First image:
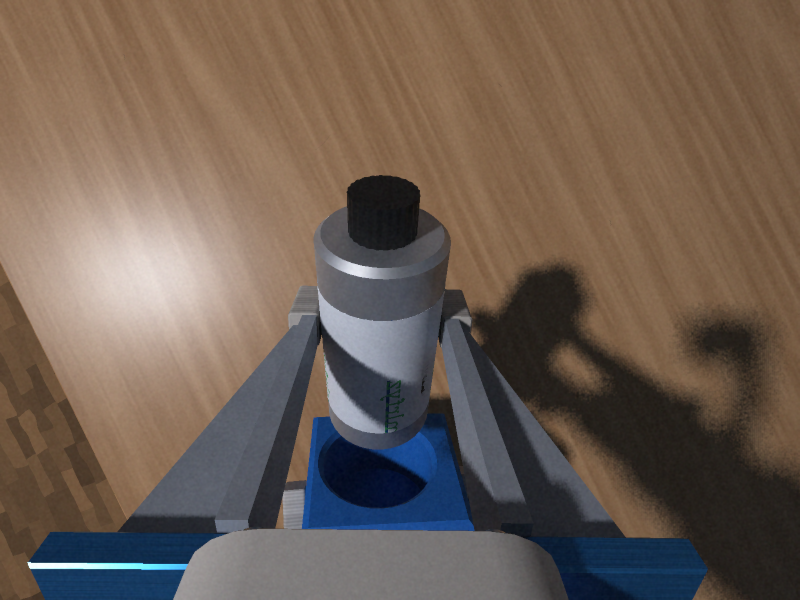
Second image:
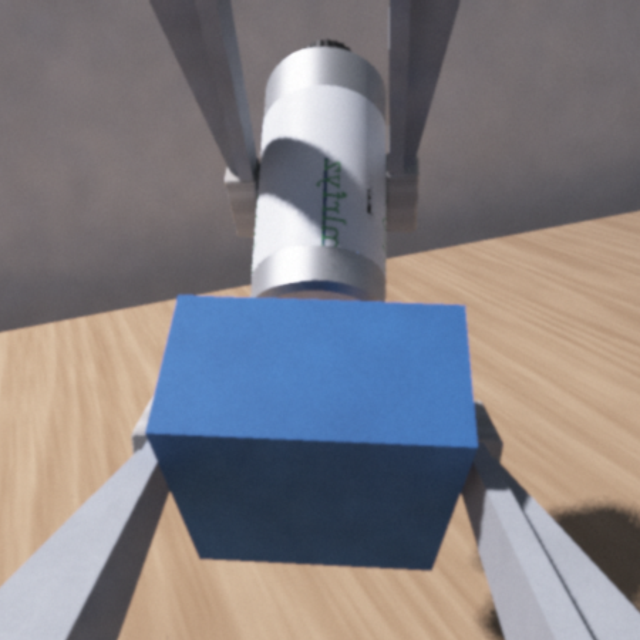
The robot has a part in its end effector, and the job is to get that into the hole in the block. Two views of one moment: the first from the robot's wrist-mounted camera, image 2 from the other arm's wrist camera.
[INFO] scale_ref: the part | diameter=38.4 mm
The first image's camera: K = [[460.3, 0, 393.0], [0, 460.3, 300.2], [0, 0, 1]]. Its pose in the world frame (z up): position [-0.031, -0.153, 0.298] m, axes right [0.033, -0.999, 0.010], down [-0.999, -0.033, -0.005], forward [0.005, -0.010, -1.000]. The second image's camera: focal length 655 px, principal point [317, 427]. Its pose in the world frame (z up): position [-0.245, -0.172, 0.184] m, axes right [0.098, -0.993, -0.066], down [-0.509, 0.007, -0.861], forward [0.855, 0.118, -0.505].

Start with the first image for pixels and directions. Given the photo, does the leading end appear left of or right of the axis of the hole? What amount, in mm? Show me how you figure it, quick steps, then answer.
Leading end at [378, 408], hole at [377, 458]
Gap along the axis ≈ 23.6 mm
Pushed straight in, it lands at [377, 453]
Its miss has a component of 0.7 px left
Scale that way ≈ 2.43 px/mm
Offset = 0.7 / 2.43 = 0.3 mm
Final answer: 0.3 mm left
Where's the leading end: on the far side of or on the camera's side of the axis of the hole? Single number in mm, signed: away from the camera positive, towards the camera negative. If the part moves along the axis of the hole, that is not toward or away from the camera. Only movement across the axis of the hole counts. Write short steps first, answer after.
The first image: leading end at [378, 408], hole at [377, 458]
The second image: leading end at [317, 322], hole at [312, 383]
Let g be the gap along the axis, d the offset away from the first image's camera, and s the offset to the right in the first image
s ≈ -0.3 mm
In the first image it looks 18.6 mm out along the axis: 0.71 g + 0.71 d = 18.6
In the second image it looks 17.4 mm out along the axis: 0.8 g - 0.59 d + 0.08 s = 17.4
Solving: g = 23.7 mm, d = 2.5 mm
Final answer: 2.5
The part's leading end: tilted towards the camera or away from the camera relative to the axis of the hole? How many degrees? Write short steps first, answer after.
If it were straight, the part would be seen about 51° from end-on
It's seen about 36° from end-on
Its back end leans 51 - 36 = 15° towards the camera, so its leading end points away from the camera
Final answer: 15° away
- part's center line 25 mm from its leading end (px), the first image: [379, 366]
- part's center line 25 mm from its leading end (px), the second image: [320, 245]
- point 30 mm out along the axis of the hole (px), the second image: [318, 298]
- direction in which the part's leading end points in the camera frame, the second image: [-0.03, 0.95, -0.31]
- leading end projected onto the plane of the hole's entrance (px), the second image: [312, 389]
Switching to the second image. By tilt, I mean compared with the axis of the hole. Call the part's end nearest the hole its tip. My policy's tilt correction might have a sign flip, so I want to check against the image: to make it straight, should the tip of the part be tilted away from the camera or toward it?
The tip should be tilted toward the camera.
